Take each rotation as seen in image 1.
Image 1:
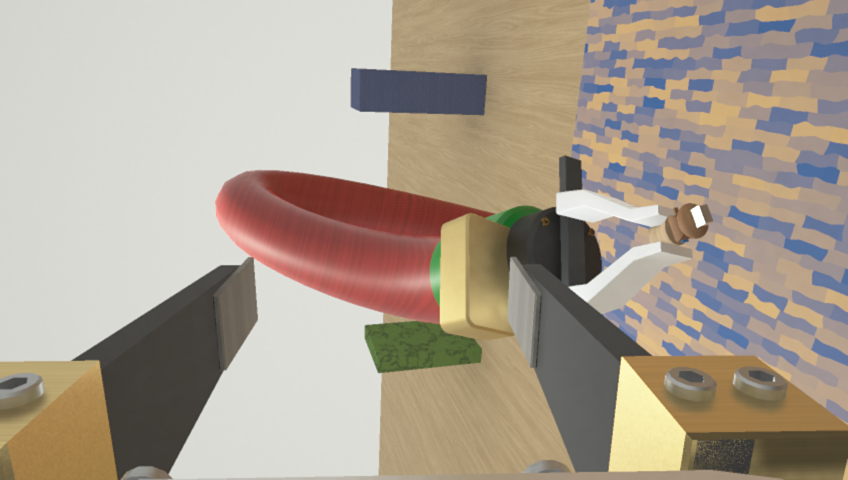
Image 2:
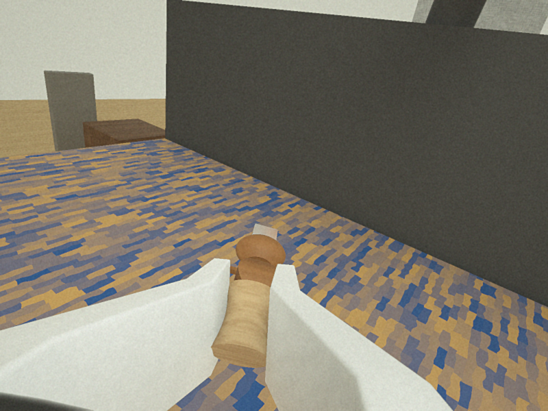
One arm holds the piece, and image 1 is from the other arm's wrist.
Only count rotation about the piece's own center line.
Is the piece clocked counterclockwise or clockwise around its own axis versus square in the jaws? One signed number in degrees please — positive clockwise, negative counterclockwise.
-15
